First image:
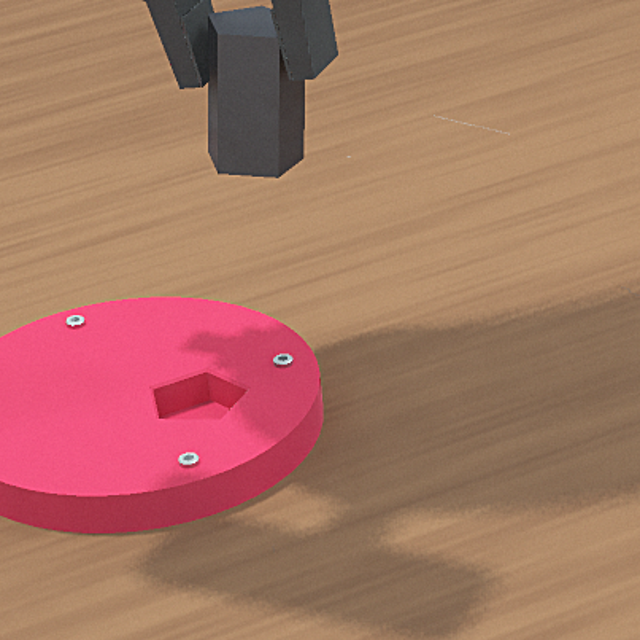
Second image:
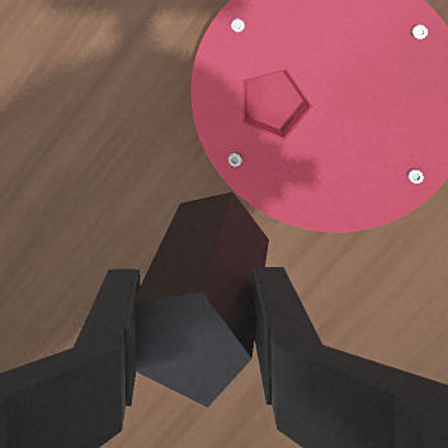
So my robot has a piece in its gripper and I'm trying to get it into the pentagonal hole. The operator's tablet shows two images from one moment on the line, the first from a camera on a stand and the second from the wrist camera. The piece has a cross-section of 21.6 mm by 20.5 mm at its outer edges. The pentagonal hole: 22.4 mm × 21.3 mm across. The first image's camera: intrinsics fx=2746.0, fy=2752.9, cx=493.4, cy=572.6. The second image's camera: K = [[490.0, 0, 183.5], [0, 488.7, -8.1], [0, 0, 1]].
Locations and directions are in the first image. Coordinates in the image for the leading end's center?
[253, 160]
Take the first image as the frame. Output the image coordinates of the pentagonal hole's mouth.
[196, 395]
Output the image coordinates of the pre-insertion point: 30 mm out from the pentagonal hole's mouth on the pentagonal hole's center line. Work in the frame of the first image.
[181, 280]
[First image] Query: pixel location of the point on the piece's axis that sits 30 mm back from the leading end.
[254, 30]
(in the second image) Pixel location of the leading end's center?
[219, 233]
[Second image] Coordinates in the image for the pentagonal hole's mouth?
[273, 103]
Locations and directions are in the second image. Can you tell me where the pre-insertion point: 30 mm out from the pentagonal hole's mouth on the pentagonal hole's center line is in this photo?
[271, 129]
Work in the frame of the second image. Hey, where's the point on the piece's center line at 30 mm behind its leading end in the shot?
[187, 338]
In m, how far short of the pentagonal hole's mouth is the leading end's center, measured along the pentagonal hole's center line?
0.0522 m
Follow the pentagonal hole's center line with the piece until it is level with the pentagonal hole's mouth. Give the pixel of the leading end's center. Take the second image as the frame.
[239, 157]
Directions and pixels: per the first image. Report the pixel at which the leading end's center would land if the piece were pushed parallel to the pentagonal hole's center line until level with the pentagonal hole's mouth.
[276, 363]
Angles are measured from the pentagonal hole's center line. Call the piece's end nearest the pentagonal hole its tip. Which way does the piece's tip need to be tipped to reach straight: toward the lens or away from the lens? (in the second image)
Away from the lens, by 7°.
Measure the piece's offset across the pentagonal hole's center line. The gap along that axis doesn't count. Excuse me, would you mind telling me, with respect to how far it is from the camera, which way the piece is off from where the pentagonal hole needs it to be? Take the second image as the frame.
Too far from the camera
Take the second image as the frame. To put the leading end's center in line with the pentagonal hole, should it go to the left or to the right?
Right
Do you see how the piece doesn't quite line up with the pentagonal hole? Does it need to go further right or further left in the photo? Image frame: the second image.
It needs to go further right.
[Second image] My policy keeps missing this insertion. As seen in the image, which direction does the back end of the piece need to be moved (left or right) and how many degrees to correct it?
Right, 2 degrees
